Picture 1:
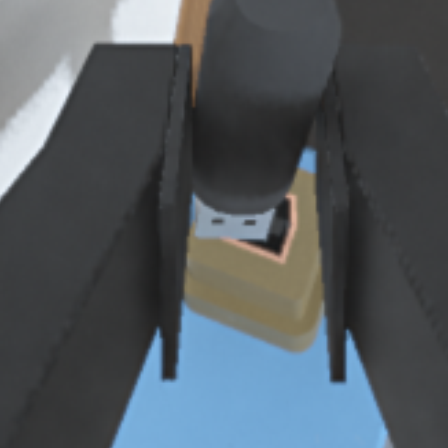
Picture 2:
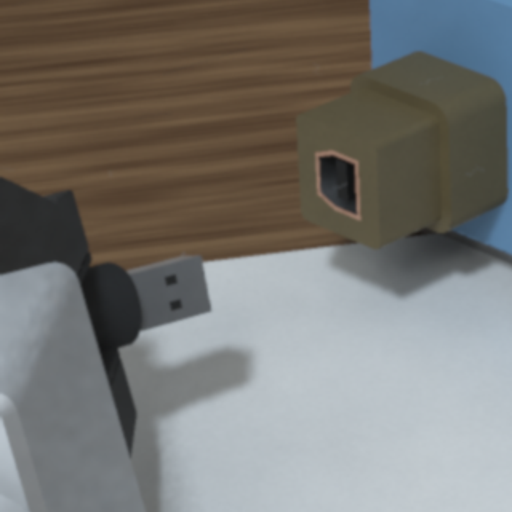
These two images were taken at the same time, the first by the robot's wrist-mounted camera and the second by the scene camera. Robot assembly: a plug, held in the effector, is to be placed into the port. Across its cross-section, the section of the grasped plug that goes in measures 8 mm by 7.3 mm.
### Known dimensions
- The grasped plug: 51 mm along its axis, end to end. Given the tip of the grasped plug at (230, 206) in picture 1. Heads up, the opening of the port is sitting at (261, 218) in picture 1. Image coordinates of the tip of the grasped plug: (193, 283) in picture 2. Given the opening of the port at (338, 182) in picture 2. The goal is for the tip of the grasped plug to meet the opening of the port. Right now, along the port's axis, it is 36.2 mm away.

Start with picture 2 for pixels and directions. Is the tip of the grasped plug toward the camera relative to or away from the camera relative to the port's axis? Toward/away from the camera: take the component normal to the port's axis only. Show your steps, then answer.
Picture 2: tip at (193, 283), port at (338, 182)
Picture 1: tip at (230, 206), port at (261, 218)
Let g be the gap along the axis, d the offset away from picture 2's camera, and s the offset downward in picture 2
s ≈ 4.7 mm
In picture 2 it looks 24.1 mm out along the axis: 0.79 g + 0.61 d = 24.1
In picture 1 it looks 1.6 mm out along the axis: 0.26 g + 0.95 d - 0.14 s = 1.6
Solving: g = 36.4 mm, d = -7.6 mm
Answer: toward
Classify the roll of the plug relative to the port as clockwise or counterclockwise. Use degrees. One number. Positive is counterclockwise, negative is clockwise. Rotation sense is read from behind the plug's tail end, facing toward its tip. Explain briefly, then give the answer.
Across its tip, its midline runs from (187, 255) to (198, 311)
Matched to the port, that would run from (193, 256) to (192, 309)
So it's rolled about 20° counterclockwise
Answer: 20
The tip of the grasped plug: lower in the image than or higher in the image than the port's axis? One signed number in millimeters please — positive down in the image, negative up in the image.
4.7
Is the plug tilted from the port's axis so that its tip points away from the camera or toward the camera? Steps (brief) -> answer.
Tip at (193, 283)
10 mm back along its center line: (132, 299)
If it were straight, that would be at (137, 308)
The difference has a component of 1.4 px away from the camera
At about 4.08 px/mm, that's 1.4 / 4.08 = 0.3 mm
Its tail end leans asin(0.3 / 10) = 2° that way, so its tip points toward the camera
Answer: toward
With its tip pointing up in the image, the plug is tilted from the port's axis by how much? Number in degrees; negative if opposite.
-8
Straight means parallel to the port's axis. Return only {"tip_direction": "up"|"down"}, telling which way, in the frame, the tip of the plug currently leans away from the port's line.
{"tip_direction": "down"}
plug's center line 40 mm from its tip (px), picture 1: (267, 50)
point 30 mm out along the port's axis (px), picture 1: (255, 149)
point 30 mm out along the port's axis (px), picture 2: (184, 250)
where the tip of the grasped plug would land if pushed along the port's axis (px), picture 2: (379, 197)
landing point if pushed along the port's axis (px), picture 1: (241, 282)
